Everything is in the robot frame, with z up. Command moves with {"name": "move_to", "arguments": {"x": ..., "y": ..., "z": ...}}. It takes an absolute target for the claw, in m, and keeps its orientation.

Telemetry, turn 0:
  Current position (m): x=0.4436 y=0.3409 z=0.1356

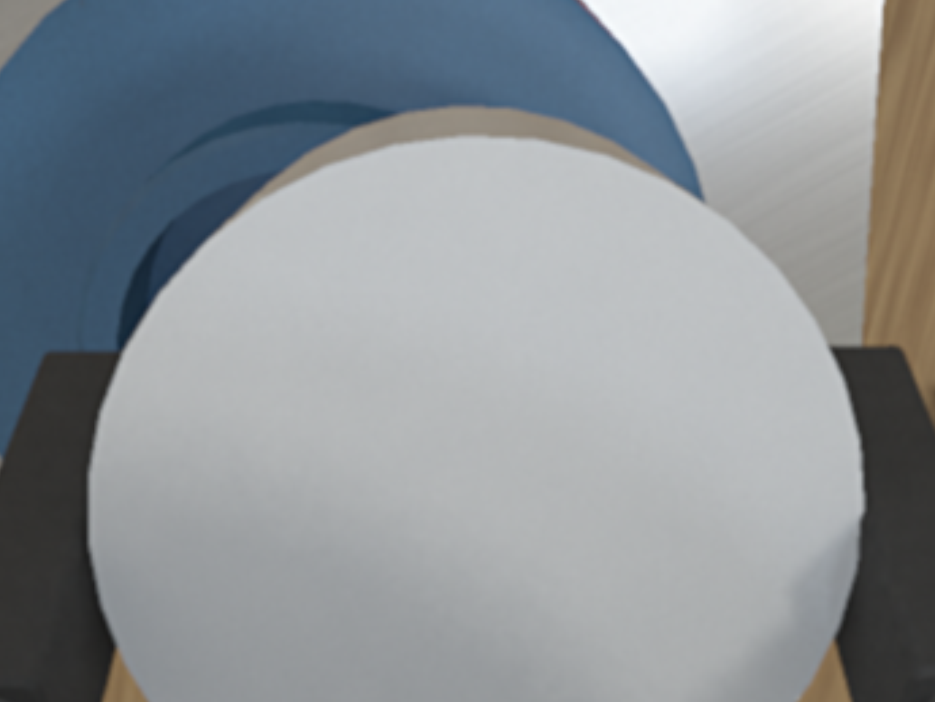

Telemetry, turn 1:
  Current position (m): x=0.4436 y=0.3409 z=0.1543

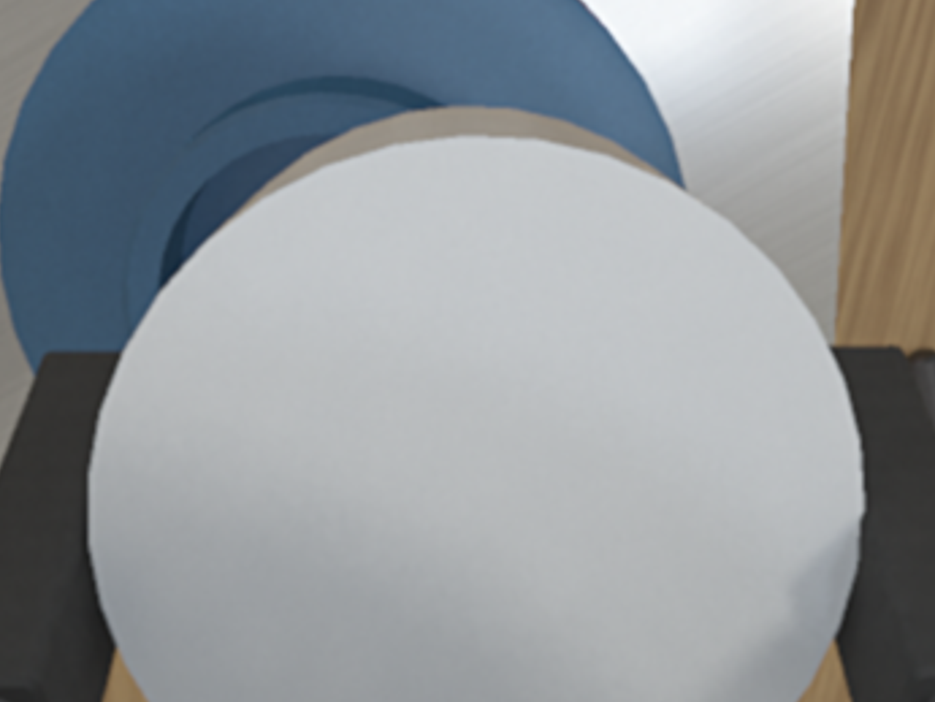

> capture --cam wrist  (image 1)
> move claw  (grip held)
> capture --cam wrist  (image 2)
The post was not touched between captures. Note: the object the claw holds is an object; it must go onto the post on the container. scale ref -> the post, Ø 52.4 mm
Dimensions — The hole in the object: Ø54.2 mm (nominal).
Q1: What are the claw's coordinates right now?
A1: x=0.4436 y=0.3409 z=0.1543
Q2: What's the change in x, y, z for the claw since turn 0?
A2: x=0.0000 y=0.0000 z=0.0187
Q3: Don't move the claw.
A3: {"name": "move_to", "arguments": {"x": 0.4436, "y": 0.3409, "z": 0.1543}}
